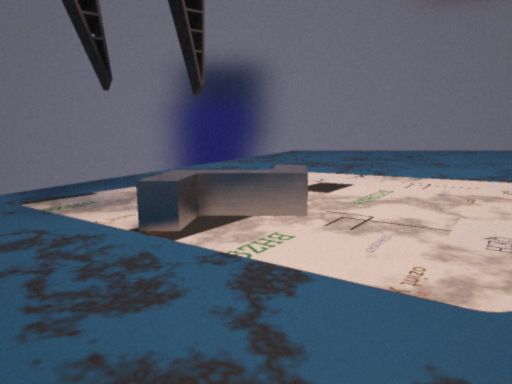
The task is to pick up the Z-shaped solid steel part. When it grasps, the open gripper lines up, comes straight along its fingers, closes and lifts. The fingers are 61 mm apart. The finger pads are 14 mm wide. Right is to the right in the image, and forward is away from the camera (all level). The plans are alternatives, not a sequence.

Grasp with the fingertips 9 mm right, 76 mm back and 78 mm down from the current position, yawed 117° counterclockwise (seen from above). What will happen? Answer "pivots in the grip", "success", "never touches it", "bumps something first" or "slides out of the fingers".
bumps something first

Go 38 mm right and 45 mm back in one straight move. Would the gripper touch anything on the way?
No.

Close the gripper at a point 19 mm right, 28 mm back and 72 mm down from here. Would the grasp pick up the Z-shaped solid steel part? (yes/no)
no

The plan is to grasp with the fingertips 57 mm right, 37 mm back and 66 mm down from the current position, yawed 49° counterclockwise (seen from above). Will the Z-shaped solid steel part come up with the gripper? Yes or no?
Yes

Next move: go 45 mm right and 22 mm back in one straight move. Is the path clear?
Yes

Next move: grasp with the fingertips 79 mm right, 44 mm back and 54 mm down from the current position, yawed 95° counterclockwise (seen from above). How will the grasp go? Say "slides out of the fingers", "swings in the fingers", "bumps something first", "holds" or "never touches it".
slides out of the fingers
